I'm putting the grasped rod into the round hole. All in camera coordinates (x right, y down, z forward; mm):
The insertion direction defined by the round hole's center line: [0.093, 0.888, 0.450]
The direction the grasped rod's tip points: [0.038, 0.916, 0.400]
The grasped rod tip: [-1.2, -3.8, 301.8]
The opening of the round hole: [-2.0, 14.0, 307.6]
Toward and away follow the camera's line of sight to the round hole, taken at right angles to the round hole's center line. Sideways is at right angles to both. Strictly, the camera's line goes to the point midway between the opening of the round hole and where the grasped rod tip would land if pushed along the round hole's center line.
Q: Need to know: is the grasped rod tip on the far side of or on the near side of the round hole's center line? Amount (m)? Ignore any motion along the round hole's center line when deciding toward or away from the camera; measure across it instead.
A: Far side, 0.003 m

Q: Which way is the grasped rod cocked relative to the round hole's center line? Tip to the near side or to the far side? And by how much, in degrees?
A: Near side, 3°

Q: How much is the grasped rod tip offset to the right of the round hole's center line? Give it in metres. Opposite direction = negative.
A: 0.003

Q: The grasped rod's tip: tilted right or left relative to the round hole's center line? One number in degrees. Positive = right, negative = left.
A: -3
